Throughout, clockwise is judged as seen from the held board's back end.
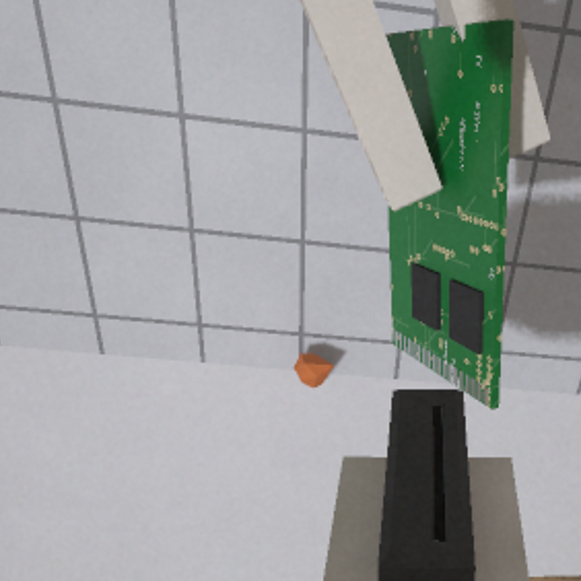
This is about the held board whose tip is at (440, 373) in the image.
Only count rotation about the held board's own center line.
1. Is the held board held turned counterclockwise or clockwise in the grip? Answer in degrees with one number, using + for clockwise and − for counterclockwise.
-21
